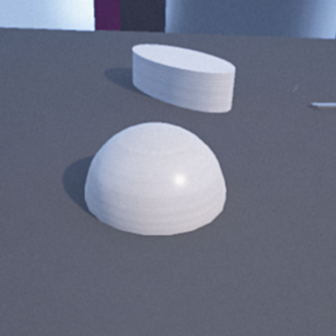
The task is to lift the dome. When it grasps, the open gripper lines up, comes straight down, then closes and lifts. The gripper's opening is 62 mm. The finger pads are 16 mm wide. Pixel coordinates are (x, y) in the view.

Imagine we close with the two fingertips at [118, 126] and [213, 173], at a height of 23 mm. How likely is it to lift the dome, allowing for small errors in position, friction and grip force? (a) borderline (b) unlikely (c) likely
b
